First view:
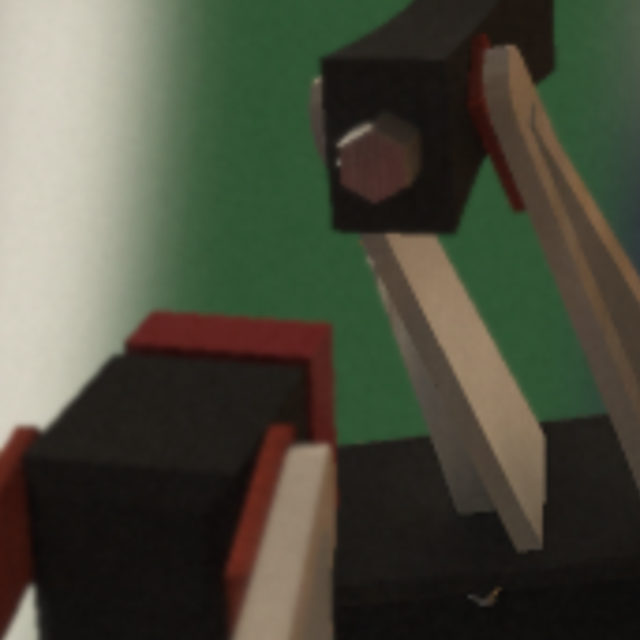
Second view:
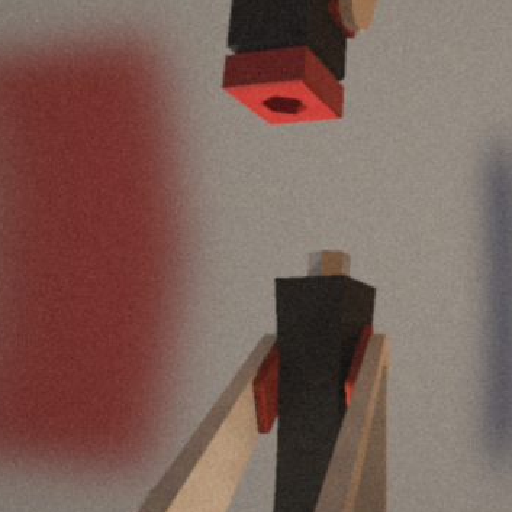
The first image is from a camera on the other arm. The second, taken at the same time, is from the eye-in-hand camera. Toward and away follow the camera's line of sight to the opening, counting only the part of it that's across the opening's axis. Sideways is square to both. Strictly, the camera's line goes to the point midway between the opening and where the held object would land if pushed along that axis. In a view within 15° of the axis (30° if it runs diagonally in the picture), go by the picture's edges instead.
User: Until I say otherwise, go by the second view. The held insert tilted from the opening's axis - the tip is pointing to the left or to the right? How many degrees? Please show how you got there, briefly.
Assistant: Tip at (329, 253)
30 mm back along its center line: (323, 436)
If it were straight, that would be at (319, 436)
The difference has a component of 4.7 px to the right
At about 6.34 px/mm, that's 4.7 / 6.34 = 0.7 mm
Its tail end leans asin(0.7 / 30) = 1° that way, so its tip points to the left
So: left, 1°

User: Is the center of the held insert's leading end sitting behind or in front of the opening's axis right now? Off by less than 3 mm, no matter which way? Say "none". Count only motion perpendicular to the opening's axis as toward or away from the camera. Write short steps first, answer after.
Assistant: The second view: tip at (329, 253), opening at (285, 105)
The first view: tip at (372, 166), opening at (247, 405)
Let g be the gap along the axis, d the offset away from the second view's camera, and s the offset to the right in the second view
s ≈ 9.0 mm
In the second view it looks 24.5 mm out along the axis: 0.92 g + 0.39 d - 0.02 s = 24.5
In the first view it looks -2.8 mm across the axis (right is positive): -0.87 d + 0.5 s = -2.8
Solving: g = 23.3 mm, d = 8.4 mm
So: behind

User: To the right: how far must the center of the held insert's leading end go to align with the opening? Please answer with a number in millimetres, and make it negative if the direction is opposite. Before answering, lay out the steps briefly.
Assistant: Tip at (329, 253), opening at (285, 105)
Gap along the axis ≈ 23.3 mm
Pushed straight in, it lands at (336, 129)
Its miss has a component of 52.8 px to the right
Scale that way ≈ 5.87 px/mm
Offset = 52.8 / 5.87 = 9.0 mm
So: -9.0

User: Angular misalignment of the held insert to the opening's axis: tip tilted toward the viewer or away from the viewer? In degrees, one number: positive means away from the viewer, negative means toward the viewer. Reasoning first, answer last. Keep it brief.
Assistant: If it were straight, the held insert would be seen about 80° from end-on
It's seen about 79° from end-on
Its tail end leans 80 - 79 = 1° toward the viewer, so its tip points away from the viewer
So: +1

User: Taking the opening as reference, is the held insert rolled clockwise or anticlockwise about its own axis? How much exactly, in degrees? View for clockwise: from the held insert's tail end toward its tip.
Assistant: clockwise, 3°
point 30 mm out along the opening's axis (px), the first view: (348, 256)
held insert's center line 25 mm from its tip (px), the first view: (438, 86)
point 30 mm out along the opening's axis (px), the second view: (270, 284)
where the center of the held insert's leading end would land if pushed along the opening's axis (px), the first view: (295, 269)

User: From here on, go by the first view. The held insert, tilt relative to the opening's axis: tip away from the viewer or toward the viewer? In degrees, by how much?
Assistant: away, 1°

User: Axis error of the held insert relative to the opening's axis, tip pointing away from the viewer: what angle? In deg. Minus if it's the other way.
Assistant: +1
